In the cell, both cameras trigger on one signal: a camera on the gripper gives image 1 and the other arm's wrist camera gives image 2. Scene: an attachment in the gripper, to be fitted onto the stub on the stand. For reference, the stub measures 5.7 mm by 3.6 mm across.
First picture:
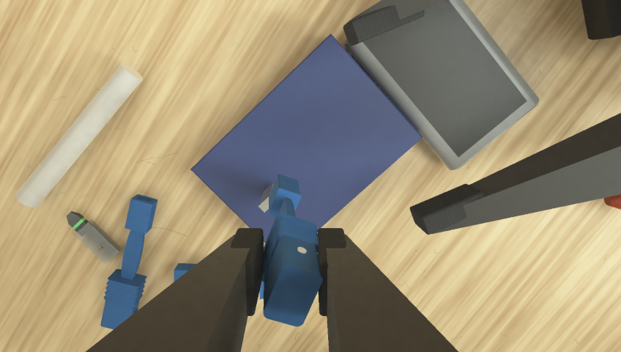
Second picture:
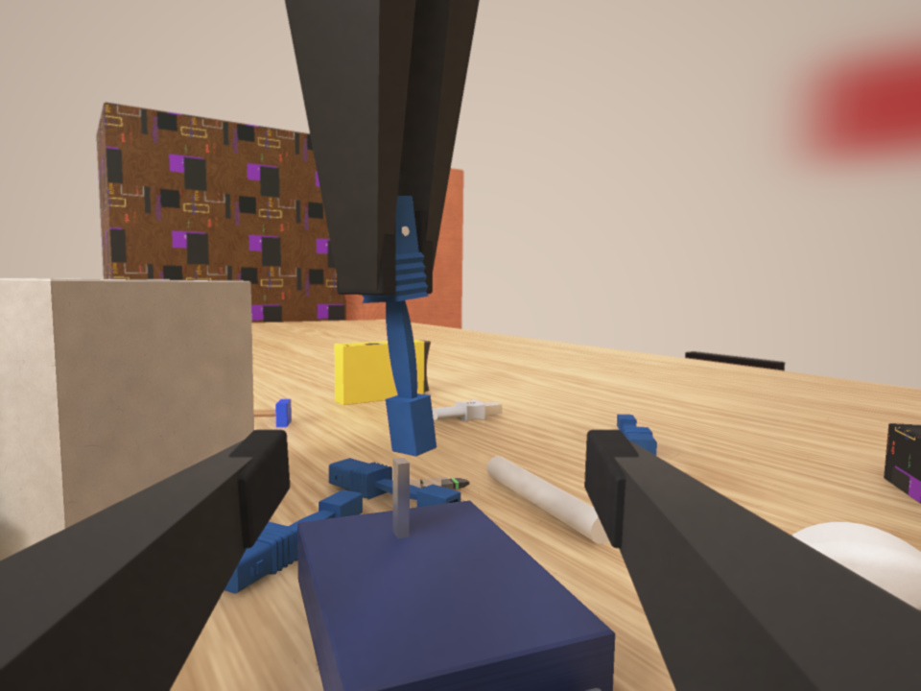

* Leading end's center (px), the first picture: [283, 189]
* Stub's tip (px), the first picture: [266, 204]
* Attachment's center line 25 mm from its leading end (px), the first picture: [285, 216]
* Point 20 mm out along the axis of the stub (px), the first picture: [261, 221]
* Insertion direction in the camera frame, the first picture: [0.00, -0.21, 0.98]
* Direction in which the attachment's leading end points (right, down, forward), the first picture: [-0.08, -0.30, 0.95]
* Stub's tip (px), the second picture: [401, 460]
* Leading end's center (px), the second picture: [414, 449]
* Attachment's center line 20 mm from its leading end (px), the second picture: [405, 380]
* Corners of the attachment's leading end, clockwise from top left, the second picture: [391, 451], [412, 442], [437, 447], [416, 457]
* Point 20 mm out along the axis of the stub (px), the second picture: [401, 395]
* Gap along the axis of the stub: 6.2 mm
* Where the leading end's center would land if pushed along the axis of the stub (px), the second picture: [414, 471]
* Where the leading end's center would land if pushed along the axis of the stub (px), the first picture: [284, 185]

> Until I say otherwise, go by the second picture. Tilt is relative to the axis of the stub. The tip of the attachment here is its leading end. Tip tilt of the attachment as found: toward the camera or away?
As found, the tip is tilted 1.6° away from the camera.

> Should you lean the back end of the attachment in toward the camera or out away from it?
away

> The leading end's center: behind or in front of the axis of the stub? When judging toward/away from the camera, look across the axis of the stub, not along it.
In front

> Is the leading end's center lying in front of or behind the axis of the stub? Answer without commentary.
In front

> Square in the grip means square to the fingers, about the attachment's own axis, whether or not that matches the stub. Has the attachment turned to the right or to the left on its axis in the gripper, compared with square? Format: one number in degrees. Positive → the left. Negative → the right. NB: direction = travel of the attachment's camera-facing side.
+21.7

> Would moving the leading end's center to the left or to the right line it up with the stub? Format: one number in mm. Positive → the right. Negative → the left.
-3.9

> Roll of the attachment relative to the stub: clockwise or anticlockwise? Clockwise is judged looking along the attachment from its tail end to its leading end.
Anticlockwise

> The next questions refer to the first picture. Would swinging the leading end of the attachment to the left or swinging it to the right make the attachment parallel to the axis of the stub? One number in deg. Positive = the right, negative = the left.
+6.1
